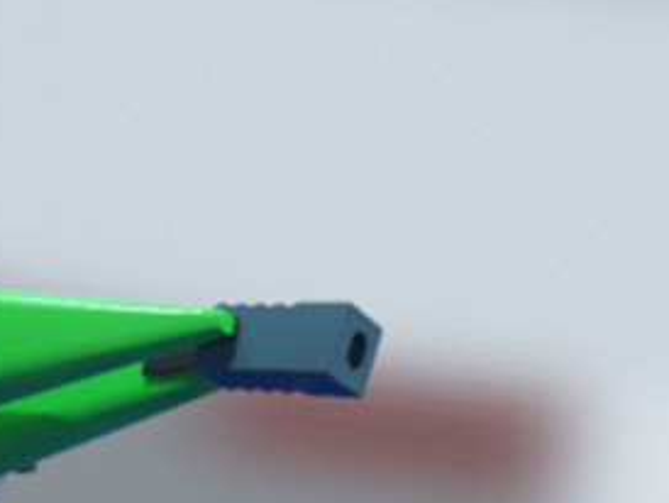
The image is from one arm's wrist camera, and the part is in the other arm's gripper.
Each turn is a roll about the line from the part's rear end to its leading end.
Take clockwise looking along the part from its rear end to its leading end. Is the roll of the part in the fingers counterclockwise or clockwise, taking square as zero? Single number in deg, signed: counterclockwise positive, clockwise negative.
+8
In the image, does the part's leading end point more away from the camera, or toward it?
Toward
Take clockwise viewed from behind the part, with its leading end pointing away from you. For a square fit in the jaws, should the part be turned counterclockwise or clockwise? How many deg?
8 degrees clockwise
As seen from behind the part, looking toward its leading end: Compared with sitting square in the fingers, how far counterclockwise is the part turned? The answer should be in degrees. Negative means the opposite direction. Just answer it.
+8
